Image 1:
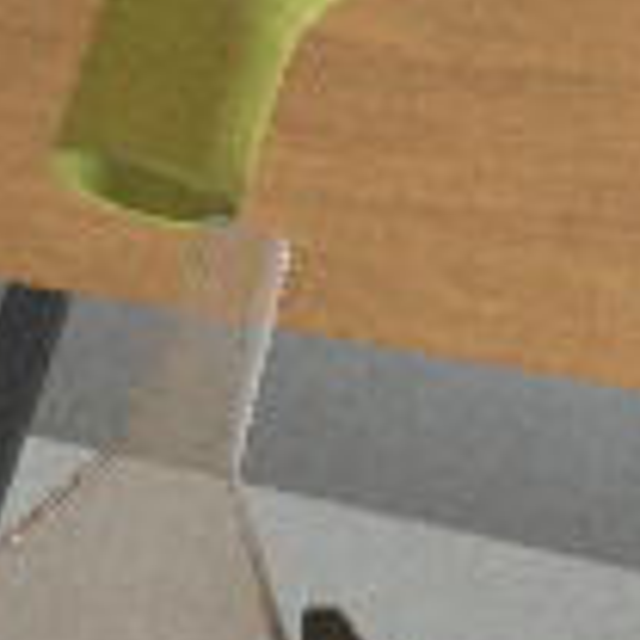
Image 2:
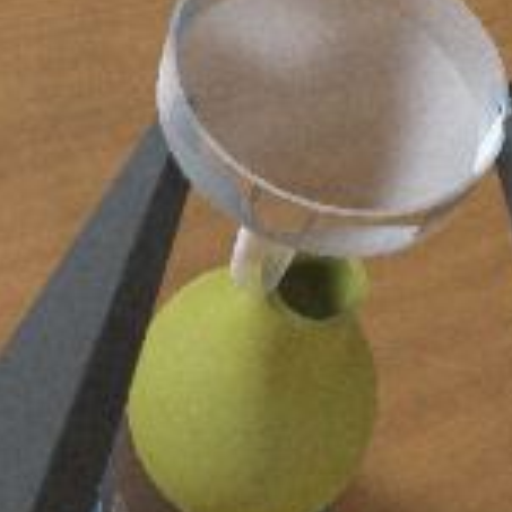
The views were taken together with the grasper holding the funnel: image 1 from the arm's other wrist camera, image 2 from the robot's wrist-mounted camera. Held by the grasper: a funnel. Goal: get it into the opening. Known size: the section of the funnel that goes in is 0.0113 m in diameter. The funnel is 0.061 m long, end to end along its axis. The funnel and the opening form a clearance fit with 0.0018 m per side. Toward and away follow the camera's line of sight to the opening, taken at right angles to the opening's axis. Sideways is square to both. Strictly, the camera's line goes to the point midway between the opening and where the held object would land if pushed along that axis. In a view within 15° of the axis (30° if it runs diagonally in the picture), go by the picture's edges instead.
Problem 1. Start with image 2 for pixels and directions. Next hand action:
Move the funnel 10.1 mm right and 4.7 mm away from the camera. Then slide it straight in.
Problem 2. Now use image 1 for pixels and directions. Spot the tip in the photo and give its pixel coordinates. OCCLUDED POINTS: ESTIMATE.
[246, 233]
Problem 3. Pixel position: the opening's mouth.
[142, 190]
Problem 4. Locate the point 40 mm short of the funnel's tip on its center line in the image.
[127, 627]
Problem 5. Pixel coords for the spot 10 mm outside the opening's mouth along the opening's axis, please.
[112, 282]
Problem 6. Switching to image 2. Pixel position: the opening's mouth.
[314, 279]
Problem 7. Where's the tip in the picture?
[255, 271]
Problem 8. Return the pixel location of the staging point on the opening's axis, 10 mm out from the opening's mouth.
[328, 253]
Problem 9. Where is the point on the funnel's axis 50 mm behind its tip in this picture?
[324, 106]
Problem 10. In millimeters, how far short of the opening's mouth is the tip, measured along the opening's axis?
1.2 mm
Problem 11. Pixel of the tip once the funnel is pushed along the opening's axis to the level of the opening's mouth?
[253, 274]
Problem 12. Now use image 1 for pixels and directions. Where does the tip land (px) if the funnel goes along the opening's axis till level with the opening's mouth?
[249, 222]
